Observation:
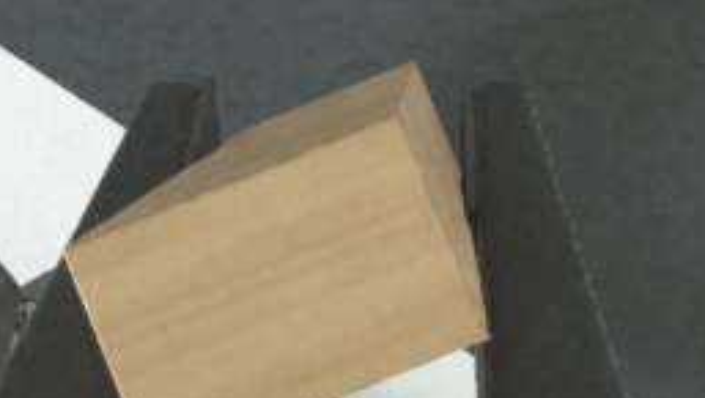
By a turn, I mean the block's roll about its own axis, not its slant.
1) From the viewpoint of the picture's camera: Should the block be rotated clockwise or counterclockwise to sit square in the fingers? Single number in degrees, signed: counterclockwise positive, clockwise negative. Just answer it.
-22
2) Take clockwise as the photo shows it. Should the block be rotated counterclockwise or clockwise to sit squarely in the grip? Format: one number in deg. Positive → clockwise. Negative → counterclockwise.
22
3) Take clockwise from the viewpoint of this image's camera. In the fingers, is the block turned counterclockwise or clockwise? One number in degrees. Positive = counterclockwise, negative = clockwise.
22
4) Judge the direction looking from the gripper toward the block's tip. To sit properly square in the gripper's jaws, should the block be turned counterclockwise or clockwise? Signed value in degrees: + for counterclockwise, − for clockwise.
-22
